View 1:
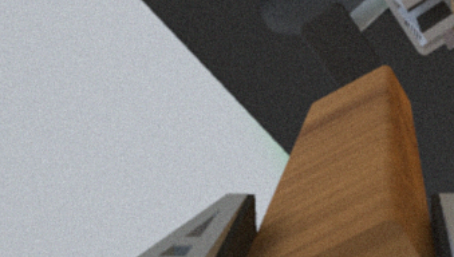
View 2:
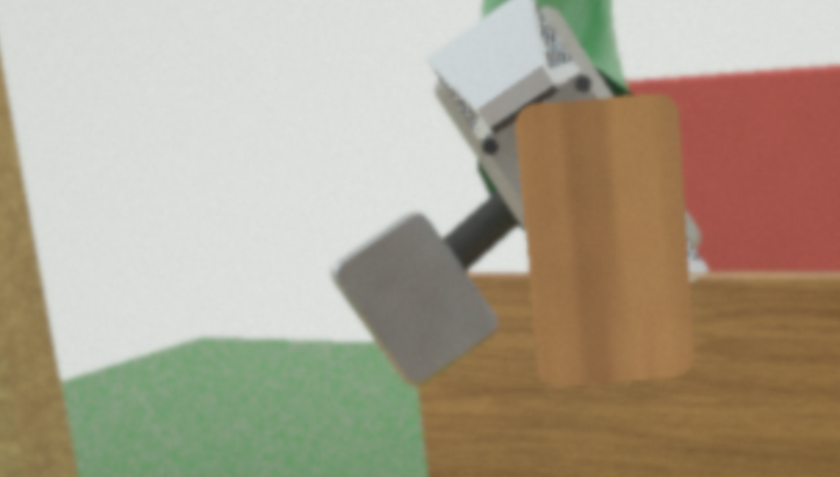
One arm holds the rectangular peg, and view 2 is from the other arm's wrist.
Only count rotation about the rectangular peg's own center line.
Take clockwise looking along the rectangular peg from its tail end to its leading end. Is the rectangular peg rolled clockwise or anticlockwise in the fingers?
anticlockwise

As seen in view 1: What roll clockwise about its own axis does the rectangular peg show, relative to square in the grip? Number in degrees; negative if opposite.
-29
